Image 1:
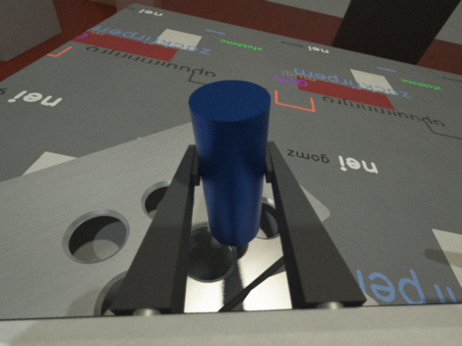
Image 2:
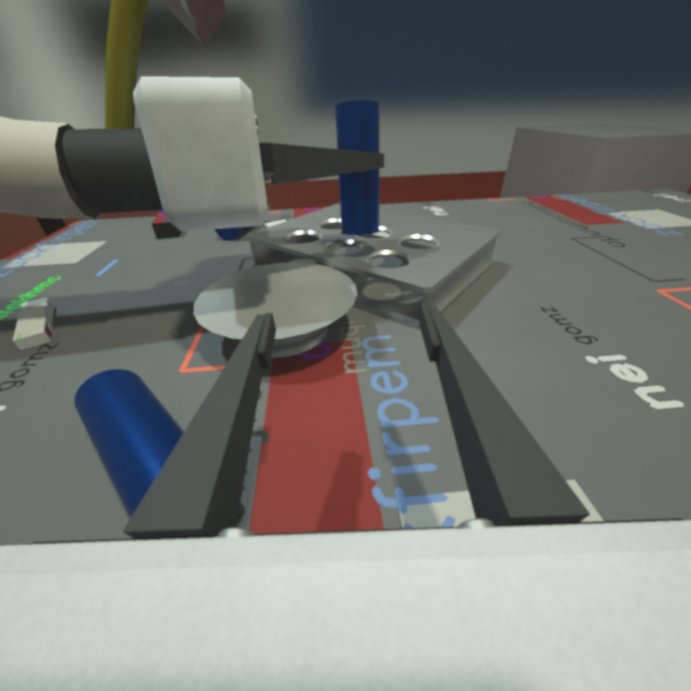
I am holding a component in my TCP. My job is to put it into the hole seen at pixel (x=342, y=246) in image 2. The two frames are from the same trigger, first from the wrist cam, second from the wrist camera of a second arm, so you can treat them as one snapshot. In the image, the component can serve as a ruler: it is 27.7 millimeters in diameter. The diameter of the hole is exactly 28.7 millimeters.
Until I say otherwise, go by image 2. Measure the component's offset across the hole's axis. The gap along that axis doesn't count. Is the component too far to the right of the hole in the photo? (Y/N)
Y
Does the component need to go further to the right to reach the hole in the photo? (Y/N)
N
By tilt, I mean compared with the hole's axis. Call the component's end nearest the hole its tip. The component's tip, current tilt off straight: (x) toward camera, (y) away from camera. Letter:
x
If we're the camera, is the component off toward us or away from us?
toward us
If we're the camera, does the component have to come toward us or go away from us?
away from us
